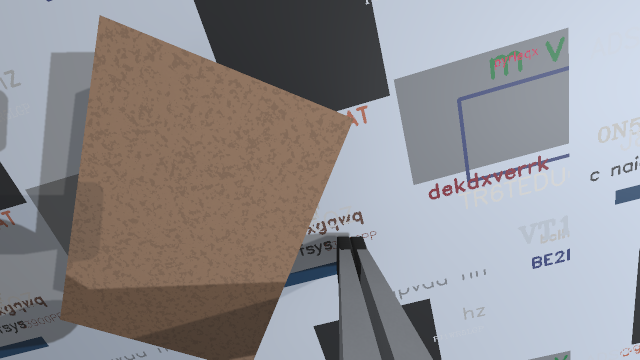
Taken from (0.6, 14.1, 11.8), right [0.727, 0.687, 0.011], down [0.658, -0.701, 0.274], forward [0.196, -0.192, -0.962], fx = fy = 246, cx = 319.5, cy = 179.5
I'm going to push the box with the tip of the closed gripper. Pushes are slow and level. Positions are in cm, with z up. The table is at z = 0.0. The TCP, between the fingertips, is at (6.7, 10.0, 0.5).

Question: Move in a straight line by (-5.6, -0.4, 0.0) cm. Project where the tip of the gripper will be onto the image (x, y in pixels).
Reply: (262, 187)

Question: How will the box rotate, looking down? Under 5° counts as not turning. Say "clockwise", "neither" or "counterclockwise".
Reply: counterclockwise

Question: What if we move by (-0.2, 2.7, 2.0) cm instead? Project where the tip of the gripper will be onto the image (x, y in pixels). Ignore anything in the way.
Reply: (398, 235)

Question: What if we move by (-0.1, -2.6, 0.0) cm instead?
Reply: (314, 283)

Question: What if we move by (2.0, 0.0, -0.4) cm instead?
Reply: (374, 271)
